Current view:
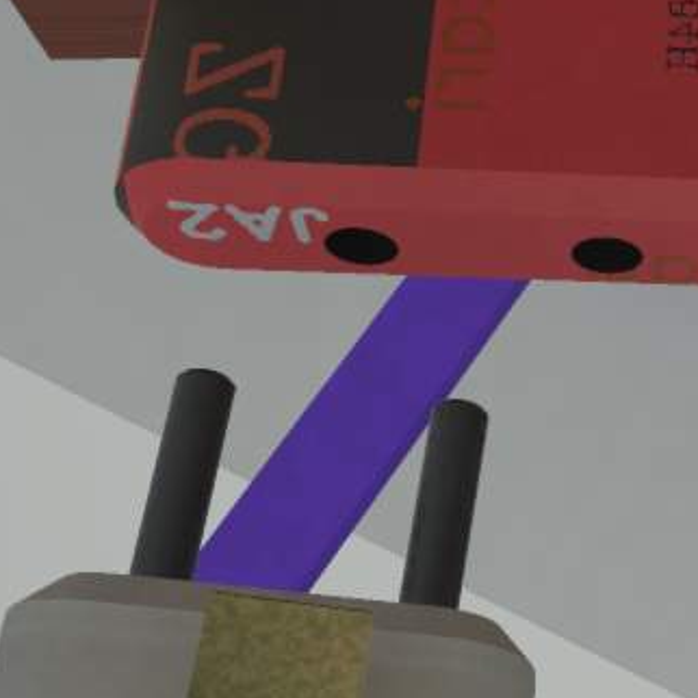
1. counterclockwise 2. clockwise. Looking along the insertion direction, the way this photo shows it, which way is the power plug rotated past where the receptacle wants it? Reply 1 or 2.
2
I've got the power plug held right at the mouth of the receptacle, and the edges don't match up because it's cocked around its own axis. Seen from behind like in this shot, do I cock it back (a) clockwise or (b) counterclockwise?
b
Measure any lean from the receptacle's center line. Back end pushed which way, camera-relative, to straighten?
Toward the camera.
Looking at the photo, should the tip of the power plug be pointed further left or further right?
It should be pointed further left.
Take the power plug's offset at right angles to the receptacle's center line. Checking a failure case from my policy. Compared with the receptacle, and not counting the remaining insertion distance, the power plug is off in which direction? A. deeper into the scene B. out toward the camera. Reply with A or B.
A
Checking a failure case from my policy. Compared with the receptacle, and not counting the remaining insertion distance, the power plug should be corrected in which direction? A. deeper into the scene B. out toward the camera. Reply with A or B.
B
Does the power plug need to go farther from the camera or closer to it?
Closer to the camera, by 5.1 mm.
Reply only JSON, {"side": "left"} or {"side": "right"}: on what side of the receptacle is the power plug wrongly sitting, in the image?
{"side": "left"}
